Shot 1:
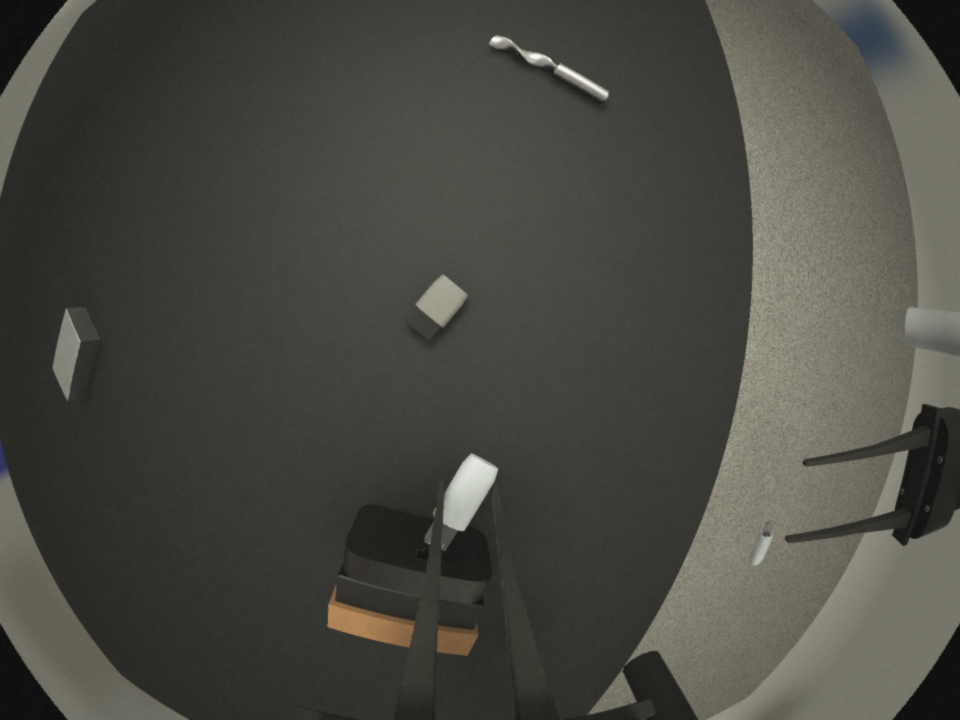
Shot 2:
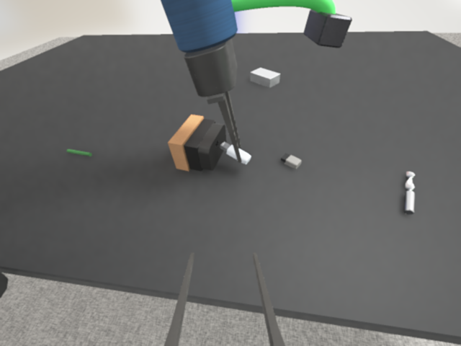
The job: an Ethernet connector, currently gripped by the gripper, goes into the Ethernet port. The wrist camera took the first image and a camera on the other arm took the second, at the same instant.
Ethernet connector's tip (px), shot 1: (434, 544)
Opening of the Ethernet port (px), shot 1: (428, 556)
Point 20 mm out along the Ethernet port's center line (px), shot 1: (436, 528)
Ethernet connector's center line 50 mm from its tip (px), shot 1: (482, 464)
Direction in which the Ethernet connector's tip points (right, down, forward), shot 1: [-0.50, 0.86, -0.13]
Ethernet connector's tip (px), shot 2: (222, 144)
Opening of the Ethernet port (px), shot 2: (217, 143)
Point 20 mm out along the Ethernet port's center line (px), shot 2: (228, 145)
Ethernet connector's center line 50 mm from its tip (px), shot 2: (247, 159)
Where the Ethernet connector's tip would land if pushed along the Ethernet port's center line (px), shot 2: (216, 143)
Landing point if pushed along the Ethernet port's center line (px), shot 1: (430, 556)
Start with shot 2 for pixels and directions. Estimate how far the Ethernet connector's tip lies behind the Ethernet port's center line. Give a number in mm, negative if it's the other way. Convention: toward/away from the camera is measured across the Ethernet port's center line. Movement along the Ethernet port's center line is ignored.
-1
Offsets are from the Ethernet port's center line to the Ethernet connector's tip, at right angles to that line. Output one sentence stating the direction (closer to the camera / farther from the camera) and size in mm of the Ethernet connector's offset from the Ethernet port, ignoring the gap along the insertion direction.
The Ethernet connector is 1 mm closer to the camera.
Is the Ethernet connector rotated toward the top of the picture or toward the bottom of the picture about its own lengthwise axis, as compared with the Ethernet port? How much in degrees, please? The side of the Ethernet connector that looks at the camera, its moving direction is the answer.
0°
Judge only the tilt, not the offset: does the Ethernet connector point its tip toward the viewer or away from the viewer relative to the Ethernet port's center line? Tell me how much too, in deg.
Away, 4°
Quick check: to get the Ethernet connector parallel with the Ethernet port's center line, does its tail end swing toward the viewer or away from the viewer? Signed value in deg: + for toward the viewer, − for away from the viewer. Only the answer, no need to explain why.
-4
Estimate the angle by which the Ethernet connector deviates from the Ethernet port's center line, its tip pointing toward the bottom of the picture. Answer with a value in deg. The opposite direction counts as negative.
-19
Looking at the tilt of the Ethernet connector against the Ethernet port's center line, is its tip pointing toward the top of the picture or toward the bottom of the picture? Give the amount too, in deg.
Up, 19°
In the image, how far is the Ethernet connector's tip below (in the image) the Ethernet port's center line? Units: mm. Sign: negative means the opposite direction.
+1
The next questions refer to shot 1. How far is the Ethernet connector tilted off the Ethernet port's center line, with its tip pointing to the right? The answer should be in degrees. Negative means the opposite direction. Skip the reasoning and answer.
-13
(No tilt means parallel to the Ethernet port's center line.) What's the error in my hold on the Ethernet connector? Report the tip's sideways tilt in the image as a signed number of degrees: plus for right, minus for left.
-13°
